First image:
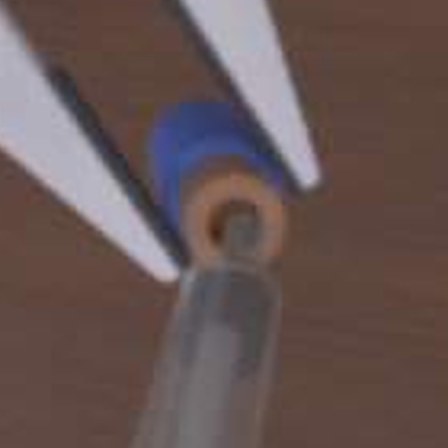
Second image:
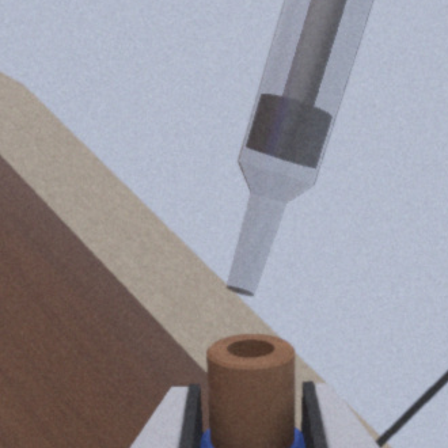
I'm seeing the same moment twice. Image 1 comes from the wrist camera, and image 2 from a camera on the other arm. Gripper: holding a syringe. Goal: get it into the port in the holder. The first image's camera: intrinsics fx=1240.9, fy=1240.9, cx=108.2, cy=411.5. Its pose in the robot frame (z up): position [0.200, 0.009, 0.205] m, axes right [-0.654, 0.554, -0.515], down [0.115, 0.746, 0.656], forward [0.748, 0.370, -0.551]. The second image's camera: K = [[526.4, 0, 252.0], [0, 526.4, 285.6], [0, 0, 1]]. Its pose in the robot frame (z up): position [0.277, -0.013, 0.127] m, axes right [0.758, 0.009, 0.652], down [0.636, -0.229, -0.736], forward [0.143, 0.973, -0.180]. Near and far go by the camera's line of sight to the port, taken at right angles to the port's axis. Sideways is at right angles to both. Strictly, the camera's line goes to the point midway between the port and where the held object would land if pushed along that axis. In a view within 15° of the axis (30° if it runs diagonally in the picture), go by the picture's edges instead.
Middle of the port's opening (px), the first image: (235, 226)
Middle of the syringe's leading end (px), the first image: (246, 227)
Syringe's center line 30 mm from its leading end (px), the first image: (209, 387)
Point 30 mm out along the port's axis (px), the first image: (277, 310)
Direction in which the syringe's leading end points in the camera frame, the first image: [0.19, -0.57, 0.80]
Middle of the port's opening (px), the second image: (250, 348)
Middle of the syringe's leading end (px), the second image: (240, 291)
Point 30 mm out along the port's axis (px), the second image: (246, 105)
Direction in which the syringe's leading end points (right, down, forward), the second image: [-0.29, 0.94, 0.20]
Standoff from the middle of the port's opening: 8.2 mm
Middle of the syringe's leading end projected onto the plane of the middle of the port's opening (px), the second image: (241, 353)
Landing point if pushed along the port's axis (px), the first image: (236, 208)

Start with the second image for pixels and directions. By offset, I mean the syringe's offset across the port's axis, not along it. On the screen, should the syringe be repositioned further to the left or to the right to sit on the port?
It should be repositioned further to the right.

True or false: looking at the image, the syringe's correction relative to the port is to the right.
True

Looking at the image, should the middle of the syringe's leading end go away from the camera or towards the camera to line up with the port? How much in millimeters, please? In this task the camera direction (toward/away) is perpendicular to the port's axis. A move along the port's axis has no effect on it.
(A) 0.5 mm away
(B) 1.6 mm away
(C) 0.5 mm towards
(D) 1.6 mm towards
B

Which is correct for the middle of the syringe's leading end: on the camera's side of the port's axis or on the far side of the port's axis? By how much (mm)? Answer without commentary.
Camera's side, 1.6 mm
